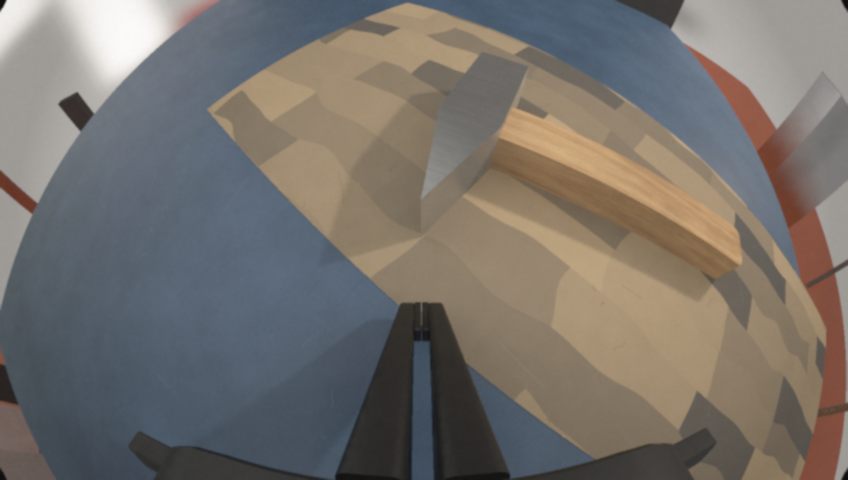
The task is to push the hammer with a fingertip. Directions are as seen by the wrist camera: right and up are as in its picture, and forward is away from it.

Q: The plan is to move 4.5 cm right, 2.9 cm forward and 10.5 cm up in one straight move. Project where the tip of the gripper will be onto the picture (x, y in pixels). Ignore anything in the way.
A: [511, 81]

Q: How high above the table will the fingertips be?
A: 2.8 cm

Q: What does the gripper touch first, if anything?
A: The hammer
